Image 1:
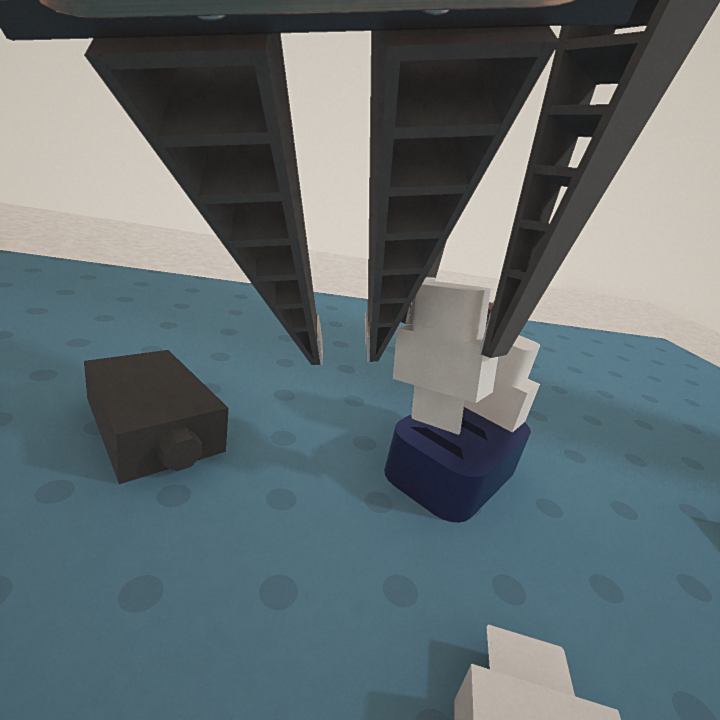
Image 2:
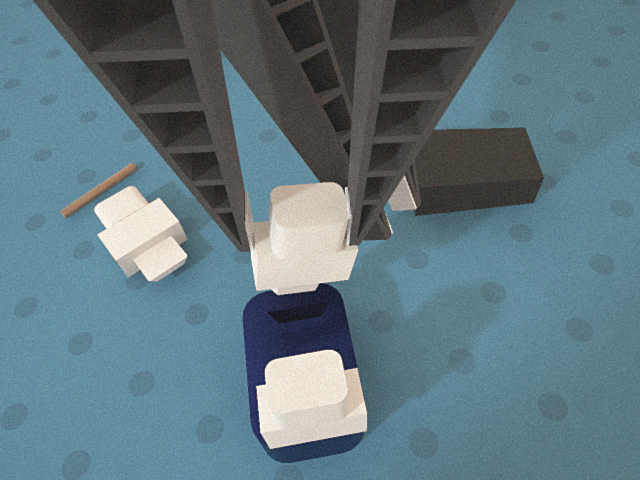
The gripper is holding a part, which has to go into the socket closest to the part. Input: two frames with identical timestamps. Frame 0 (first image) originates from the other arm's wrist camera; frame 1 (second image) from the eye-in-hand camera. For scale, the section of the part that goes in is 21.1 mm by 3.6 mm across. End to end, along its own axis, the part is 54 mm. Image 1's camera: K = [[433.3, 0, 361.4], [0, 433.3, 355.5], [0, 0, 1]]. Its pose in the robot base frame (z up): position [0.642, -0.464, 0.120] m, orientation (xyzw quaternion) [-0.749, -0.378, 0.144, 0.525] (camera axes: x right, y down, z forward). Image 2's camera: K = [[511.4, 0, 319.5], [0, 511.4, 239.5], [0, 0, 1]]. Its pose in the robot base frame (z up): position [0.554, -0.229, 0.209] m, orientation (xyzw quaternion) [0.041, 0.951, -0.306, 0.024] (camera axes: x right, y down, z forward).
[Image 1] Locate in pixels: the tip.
[436, 425]

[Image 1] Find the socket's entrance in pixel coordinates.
[439, 440]

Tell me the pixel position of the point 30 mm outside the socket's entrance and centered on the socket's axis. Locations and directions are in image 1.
[459, 375]

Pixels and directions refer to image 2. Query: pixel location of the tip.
[295, 289]

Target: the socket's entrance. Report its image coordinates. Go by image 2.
[299, 313]

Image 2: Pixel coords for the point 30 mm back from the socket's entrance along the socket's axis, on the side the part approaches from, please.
[290, 274]

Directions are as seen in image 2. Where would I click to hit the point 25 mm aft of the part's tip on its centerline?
[301, 254]

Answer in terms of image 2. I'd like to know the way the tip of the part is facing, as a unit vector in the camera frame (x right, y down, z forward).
[-0.12, 0.57, 0.81]

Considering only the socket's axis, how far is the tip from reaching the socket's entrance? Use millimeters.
9.5 mm

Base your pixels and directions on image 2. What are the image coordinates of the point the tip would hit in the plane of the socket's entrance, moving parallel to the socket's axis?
[298, 300]

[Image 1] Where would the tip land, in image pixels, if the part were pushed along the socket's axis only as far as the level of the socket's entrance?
[430, 444]

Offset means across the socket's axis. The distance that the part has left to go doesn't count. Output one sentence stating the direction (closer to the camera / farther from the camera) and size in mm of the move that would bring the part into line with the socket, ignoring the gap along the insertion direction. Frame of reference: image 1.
Move it 5.4 mm farther from the camera.

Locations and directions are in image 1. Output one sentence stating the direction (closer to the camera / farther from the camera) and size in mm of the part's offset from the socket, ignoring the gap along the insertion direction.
The part is 5.4 mm closer to the camera.

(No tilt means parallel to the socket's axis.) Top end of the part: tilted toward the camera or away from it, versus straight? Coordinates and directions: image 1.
Away

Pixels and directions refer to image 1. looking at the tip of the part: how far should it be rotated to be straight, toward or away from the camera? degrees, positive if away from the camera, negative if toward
+6.5°

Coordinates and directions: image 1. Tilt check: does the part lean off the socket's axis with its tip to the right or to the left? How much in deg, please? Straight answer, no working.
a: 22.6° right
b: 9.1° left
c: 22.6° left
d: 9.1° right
d

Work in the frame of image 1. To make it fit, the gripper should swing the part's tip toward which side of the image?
Left
